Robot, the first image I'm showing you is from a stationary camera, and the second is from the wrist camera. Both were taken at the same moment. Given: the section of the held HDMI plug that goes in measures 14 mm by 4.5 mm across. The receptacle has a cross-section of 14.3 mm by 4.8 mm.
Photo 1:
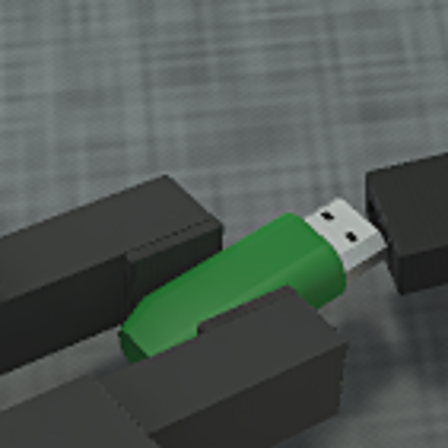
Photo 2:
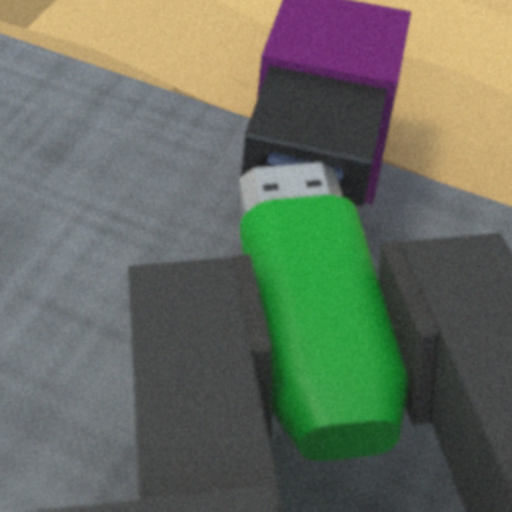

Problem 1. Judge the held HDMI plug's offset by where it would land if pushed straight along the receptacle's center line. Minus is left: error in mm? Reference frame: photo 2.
-2.3 mm
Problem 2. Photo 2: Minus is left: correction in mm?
2.3 mm
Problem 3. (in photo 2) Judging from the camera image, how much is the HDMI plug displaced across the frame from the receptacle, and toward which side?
2.3 mm toward the left
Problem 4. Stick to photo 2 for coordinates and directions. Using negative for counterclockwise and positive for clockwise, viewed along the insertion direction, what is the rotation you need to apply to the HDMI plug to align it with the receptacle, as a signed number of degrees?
+4°
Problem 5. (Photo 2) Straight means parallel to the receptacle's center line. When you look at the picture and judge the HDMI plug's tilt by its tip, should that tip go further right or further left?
The tip should go further right.
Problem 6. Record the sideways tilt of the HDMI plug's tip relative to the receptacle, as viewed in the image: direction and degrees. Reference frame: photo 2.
Left, 21°
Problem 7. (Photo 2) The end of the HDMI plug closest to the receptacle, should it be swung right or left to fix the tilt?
It should be swung right.
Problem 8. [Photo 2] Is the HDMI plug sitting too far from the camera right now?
No
